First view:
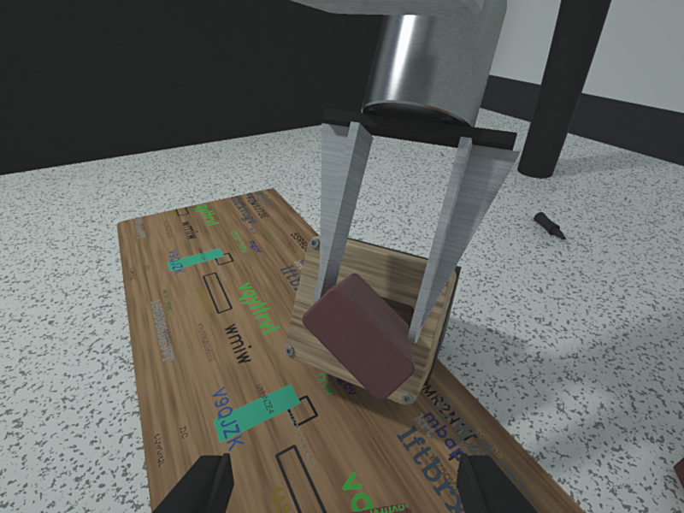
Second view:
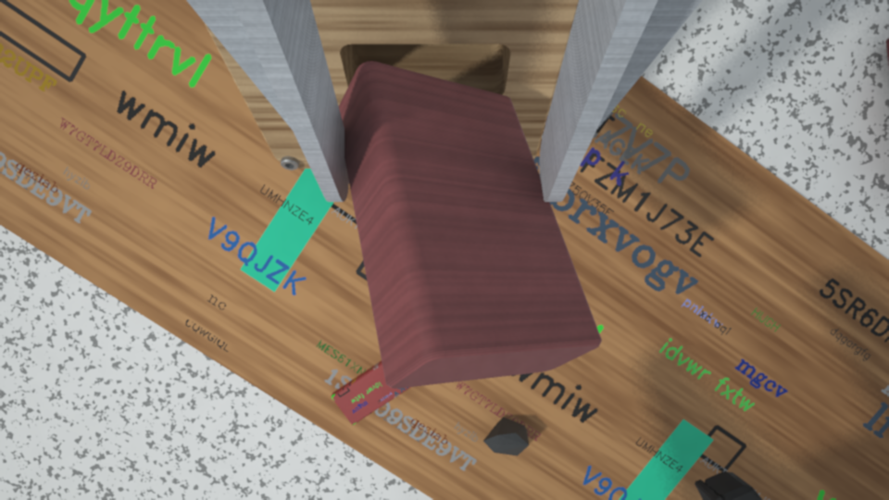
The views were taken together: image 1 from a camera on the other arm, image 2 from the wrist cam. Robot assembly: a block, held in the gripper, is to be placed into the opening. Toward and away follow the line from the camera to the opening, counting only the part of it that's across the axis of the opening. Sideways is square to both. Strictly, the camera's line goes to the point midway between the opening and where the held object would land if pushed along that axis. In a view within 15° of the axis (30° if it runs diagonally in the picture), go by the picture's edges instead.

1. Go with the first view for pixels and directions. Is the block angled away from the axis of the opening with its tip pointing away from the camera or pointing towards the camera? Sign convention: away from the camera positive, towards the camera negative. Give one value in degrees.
+11

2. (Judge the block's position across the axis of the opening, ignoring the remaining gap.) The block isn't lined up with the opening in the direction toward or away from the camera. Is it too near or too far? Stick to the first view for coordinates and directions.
Too near

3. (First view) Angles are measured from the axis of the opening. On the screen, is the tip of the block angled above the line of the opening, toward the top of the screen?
Yes

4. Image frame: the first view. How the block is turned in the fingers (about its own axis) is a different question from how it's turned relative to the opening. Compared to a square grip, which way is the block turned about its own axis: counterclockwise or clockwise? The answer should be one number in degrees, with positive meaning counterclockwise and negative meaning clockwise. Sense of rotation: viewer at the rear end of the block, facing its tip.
-30

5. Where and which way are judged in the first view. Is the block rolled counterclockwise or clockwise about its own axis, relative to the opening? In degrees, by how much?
30° clockwise

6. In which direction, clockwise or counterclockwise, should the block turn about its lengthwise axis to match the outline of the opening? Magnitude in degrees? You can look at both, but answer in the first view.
30° counterclockwise
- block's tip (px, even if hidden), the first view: (370, 310)
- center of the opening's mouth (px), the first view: (375, 312)
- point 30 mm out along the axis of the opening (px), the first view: (359, 320)
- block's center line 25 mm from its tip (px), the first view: (366, 319)
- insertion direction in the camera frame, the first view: [0.36, -0.02, 0.93]
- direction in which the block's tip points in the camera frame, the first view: [0.14, -0.05, 0.99]
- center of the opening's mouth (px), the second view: (426, 72)
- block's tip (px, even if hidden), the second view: (426, 105)
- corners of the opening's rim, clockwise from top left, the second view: (337, 44), (512, 44), (503, 98), (350, 98)
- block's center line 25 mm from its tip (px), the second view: (448, 181)
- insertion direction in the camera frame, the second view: [0.00, -0.91, 0.41]
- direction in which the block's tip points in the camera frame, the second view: [-0.23, -0.88, 0.43]
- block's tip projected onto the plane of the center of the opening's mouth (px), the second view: (427, 64)
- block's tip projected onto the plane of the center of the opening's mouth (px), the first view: (377, 307)
